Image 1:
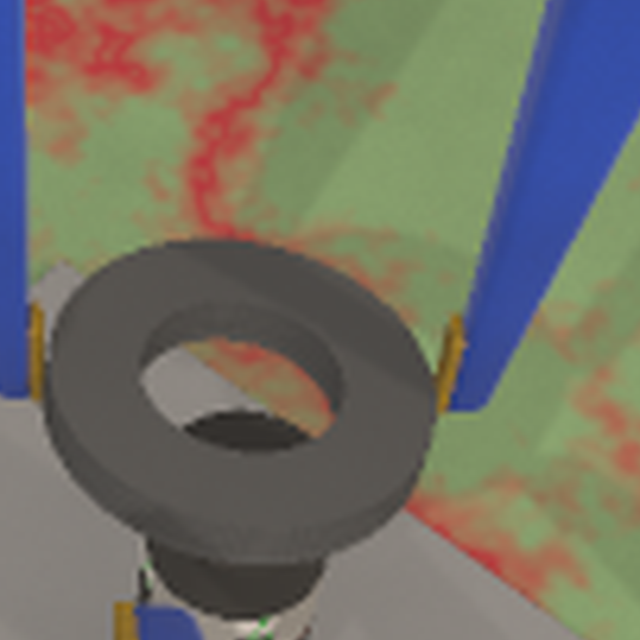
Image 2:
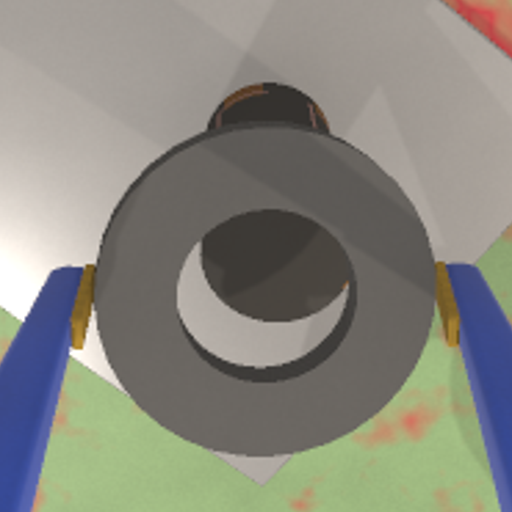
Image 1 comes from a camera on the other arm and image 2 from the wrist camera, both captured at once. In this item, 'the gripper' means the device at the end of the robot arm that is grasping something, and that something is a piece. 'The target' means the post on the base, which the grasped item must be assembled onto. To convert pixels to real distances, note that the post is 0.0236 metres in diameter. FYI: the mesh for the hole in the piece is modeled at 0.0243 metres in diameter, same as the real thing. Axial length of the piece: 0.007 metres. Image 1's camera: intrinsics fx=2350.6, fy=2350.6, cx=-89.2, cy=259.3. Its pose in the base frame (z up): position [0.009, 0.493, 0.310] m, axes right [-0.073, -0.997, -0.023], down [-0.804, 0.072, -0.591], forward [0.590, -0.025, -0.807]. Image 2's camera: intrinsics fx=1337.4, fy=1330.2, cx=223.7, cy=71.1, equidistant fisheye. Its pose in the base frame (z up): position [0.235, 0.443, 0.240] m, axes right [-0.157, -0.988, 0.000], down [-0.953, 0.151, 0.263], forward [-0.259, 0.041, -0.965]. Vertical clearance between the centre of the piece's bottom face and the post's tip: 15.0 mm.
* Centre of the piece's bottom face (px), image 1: (232, 413)
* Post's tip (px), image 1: (245, 489)
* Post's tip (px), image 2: (278, 252)
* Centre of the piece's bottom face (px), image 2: (262, 284)
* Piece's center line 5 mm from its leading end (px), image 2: (266, 293)
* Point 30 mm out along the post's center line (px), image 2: (287, 342)
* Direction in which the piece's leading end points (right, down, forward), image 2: [-0.08, -0.10, 0.99]
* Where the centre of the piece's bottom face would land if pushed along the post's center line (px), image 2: (259, 243)
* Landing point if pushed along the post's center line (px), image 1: (222, 478)
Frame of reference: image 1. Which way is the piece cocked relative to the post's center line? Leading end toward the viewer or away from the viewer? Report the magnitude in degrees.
10 degrees toward
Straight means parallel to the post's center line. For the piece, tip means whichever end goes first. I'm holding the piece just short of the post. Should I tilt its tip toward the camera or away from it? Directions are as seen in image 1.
Away from the camera.
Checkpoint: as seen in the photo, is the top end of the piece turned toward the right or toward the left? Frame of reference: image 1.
right
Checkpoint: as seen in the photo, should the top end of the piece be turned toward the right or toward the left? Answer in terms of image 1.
left
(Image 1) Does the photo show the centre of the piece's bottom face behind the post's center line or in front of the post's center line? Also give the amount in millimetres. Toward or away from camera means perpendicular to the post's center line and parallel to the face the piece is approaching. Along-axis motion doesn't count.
1.0 mm behind
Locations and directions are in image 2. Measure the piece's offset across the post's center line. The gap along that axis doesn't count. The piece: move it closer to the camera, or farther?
Farther
